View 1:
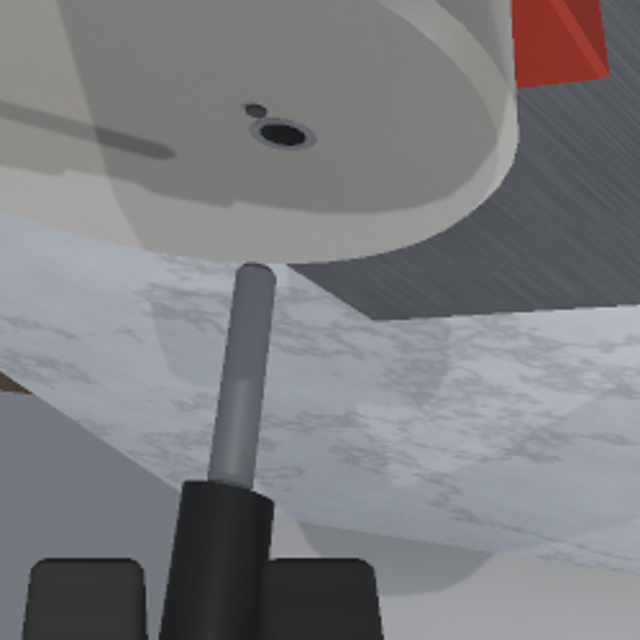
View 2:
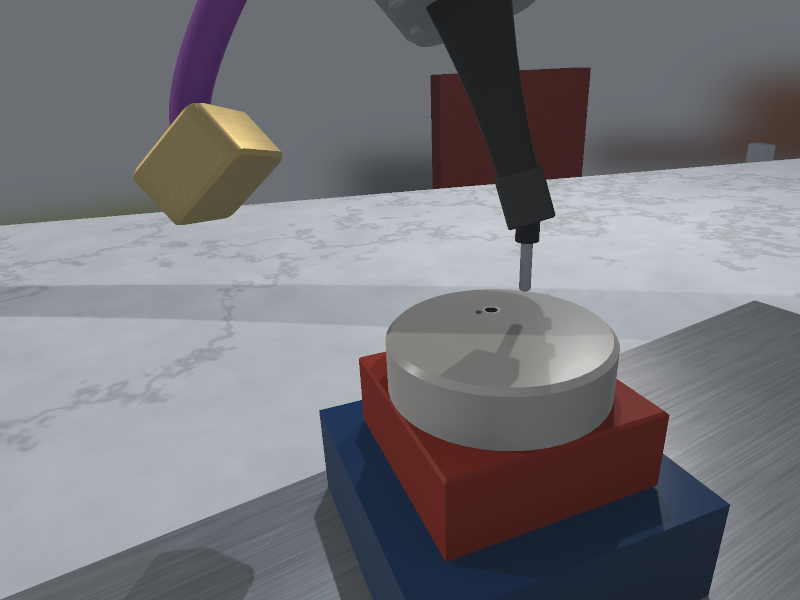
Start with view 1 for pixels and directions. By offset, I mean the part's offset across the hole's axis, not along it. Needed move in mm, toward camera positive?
11.5 mm
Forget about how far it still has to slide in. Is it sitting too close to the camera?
No
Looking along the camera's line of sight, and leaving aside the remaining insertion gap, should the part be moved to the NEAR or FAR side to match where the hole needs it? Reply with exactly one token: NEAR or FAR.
NEAR
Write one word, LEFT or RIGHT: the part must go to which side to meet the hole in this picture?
RIGHT
